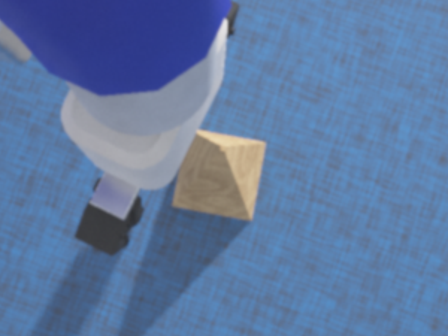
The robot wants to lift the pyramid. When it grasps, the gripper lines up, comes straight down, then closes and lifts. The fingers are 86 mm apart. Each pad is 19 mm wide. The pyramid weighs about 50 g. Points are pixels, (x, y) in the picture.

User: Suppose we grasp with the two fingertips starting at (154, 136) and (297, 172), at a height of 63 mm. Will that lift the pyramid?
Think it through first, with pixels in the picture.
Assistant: Way in: clear.
The fingers overlap it by 15 mm from their tips.
Width at the pads: 12 mm
Once gripped, the pads press on it about 20° from head-on.
Weight: about 50 g
Center of mass: (220, 168), 0 mm horizontally from the middle of where it's gripped
The pads can hold that.
Answer: Yes.
